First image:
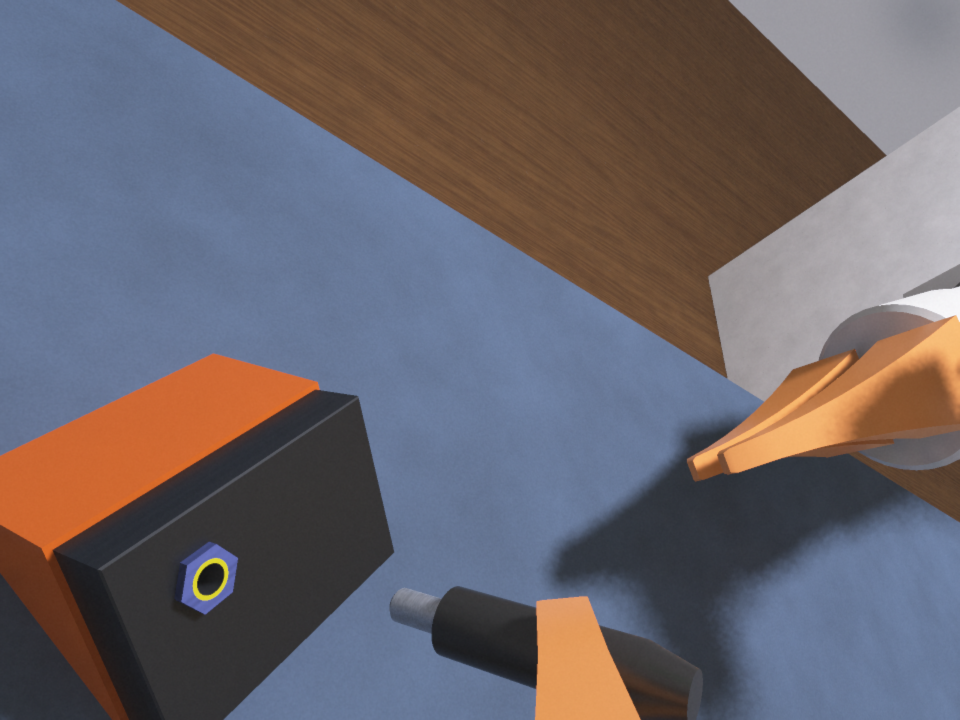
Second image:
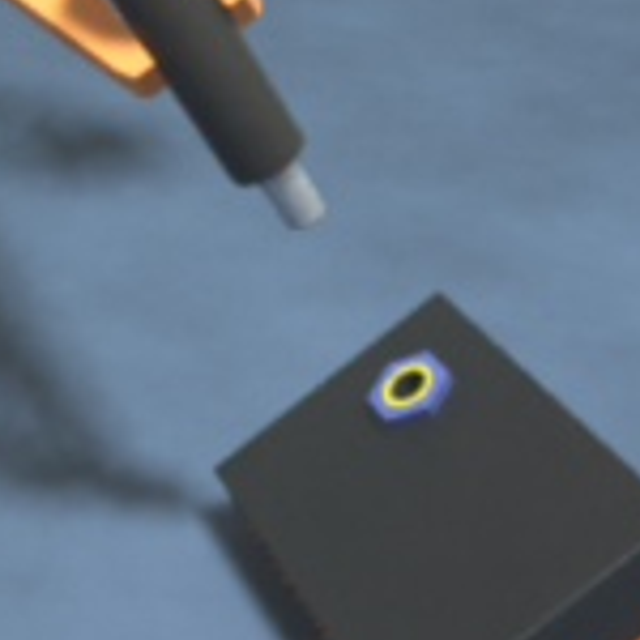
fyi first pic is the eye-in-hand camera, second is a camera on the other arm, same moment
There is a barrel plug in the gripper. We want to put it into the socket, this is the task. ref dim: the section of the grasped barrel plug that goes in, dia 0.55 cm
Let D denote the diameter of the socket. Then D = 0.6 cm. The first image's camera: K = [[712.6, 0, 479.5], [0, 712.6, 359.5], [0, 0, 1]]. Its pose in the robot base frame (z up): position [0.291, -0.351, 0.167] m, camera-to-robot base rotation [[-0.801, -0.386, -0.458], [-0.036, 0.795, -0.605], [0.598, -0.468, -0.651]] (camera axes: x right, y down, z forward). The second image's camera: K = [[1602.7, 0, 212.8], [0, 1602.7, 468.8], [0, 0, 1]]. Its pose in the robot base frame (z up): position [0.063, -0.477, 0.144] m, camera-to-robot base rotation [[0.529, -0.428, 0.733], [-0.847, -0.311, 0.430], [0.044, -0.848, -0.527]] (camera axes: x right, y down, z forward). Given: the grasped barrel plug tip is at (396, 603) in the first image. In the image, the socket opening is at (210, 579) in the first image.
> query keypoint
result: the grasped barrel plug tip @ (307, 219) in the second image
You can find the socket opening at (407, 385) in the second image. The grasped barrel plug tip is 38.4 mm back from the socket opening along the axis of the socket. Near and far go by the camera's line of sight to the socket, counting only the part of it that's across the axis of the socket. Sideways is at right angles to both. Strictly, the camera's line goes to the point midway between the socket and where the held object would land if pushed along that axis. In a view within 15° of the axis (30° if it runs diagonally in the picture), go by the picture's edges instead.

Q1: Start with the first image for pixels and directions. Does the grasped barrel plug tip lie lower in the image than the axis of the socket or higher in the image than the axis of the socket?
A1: higher

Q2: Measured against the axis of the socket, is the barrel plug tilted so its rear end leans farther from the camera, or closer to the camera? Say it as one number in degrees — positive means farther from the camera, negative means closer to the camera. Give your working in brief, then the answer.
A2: If it were straight, the barrel plug would be seen about 56° from end-on
It's seen about 55° from end-on
Its rear end leans 56 - 55 = 1° closer to the camera, so its leading end points farther from the camera
=> -1

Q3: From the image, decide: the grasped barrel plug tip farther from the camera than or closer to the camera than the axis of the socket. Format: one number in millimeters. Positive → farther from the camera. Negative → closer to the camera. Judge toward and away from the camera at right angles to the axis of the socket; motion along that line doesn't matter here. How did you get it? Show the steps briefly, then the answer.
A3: The first image: leading end at (396, 603), socket at (210, 579)
The second image: leading end at (307, 219), socket at (407, 385)
Let g be the gap along the axis, d the offset away from the first image's camera, and s the offset downward in the first image
s ≈ -6.7 mm
In the first image it looks 28.7 mm out along the axis: 0.67 g + 0.74 d + 0.02 s = 28.7
In the second image it looks 24.7 mm out along the axis: 0.77 g - 0.44 d + 0.46 s = 24.7
Solving: g = 38.5 mm, d = 4.2 mm
=> 4.2
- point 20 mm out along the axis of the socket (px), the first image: (286, 608)
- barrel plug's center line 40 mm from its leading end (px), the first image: (628, 676)
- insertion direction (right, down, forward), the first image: [-0.84, -0.09, 0.53]
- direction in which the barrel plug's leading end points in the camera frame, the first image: [-0.84, -0.06, 0.54]
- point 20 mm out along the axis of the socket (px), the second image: (343, 294)
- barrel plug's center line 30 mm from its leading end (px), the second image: (189, 36)
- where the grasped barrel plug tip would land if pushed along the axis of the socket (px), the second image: (436, 406)
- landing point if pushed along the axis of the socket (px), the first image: (241, 550)
